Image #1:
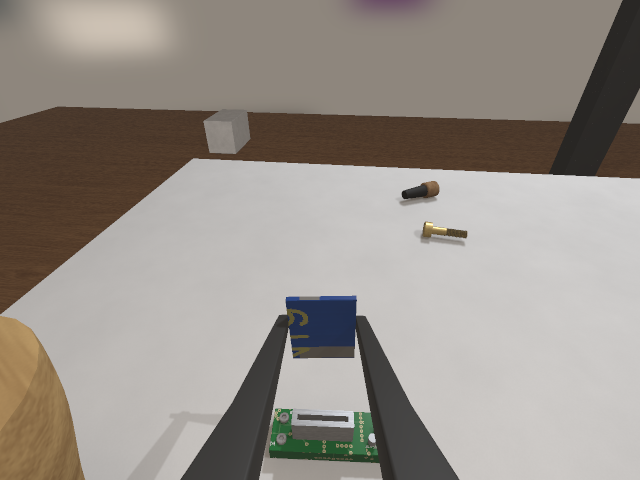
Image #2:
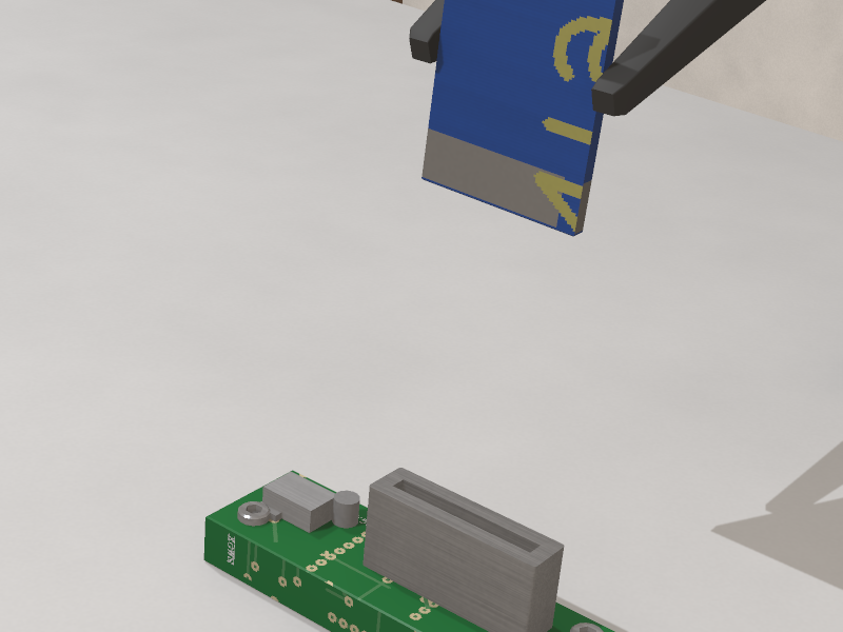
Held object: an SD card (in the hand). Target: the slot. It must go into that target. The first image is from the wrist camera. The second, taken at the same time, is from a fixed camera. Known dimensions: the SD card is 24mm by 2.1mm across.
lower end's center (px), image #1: [323, 356]
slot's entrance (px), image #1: [322, 418]
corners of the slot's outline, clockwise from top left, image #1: [297, 414], [348, 416], [348, 421], [297, 419]
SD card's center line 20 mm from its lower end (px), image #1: [322, 321]
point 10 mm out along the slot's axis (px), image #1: [323, 406]
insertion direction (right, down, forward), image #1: [0.00, 0.83, 0.56]
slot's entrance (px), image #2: [464, 514]
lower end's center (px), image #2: [499, 205]
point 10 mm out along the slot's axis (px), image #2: [471, 454]
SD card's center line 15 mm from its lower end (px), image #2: [516, 96]
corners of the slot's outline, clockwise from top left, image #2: [392, 485], [403, 479], [540, 545], [530, 552]
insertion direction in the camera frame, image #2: [-0.09, 0.90, 0.42]
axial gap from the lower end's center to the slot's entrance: 47.5 mm
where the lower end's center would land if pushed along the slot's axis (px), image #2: [464, 515]
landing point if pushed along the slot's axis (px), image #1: [322, 417]
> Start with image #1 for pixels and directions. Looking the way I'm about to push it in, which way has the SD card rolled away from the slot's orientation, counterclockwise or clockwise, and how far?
Counterclockwise, 2°.
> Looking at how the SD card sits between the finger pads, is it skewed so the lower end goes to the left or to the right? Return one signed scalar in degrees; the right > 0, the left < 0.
2
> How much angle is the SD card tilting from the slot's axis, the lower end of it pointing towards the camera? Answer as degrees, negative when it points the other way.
0
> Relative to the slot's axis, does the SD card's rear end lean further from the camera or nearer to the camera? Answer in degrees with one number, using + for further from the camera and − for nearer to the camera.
0
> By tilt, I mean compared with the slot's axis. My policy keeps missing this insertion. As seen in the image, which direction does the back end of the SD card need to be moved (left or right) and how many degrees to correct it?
Right, 2 degrees
